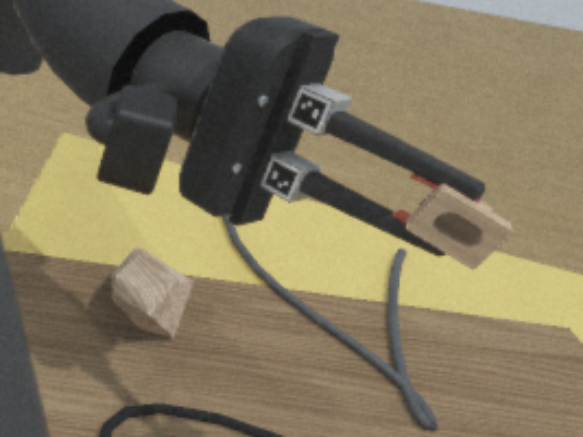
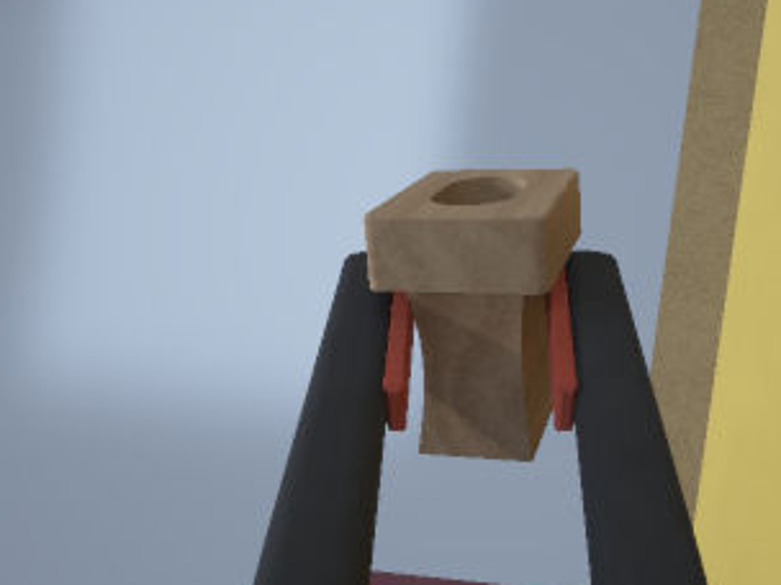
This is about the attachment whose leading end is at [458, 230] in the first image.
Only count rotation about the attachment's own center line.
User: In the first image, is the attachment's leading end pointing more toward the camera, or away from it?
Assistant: Toward

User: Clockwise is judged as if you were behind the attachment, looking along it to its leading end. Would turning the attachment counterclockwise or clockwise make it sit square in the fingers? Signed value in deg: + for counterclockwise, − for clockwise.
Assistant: -14
